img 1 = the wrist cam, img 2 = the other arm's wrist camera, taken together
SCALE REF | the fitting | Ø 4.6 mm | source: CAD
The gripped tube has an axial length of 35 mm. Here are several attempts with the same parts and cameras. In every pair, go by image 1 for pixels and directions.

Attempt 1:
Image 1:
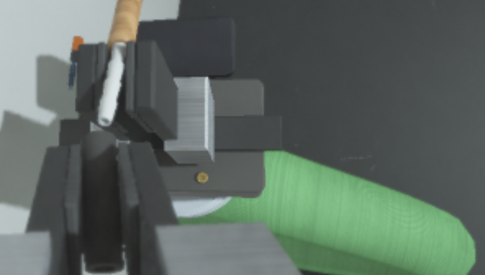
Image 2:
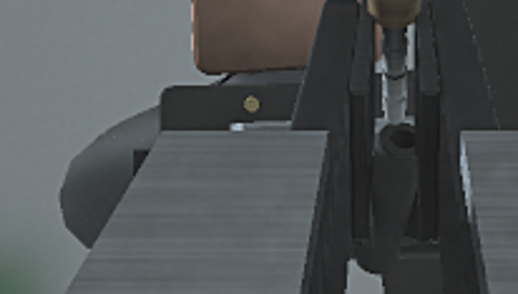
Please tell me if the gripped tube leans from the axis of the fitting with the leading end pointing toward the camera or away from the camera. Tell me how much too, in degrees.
Toward, 9 deg

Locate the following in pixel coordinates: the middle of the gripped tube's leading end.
[98, 138]

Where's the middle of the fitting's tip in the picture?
[104, 121]

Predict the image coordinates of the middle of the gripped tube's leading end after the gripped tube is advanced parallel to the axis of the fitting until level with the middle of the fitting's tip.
[100, 128]

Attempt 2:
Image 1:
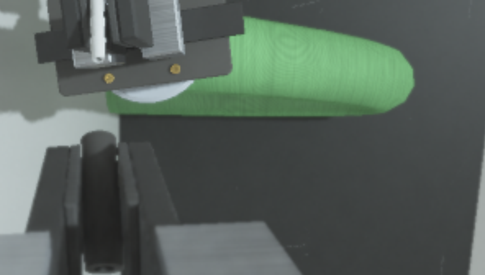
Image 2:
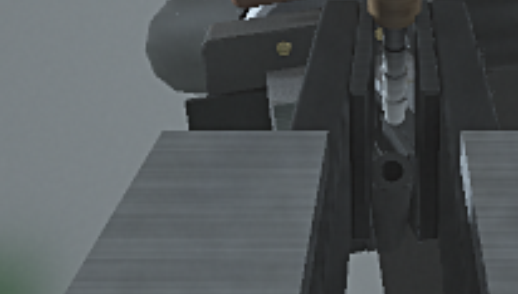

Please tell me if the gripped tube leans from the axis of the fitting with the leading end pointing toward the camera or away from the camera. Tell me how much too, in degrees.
Away, 4 deg

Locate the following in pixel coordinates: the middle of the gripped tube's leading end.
[98, 138]

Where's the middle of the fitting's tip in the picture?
[98, 59]

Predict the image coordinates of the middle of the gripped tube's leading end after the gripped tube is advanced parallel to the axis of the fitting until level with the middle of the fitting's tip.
[96, 50]
